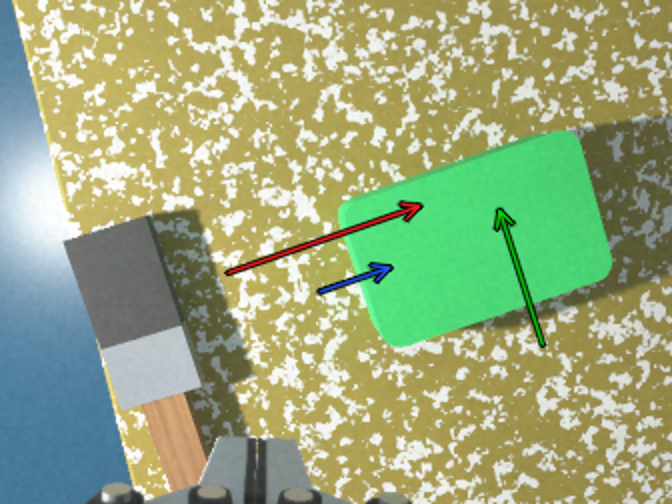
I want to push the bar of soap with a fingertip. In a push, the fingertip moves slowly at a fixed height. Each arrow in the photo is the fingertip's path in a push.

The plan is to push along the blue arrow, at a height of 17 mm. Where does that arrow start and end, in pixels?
From (319, 291) to (389, 267)

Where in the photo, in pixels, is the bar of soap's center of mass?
(469, 238)

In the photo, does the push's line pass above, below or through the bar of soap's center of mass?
Through it

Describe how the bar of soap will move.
It slides along with almost no turn.
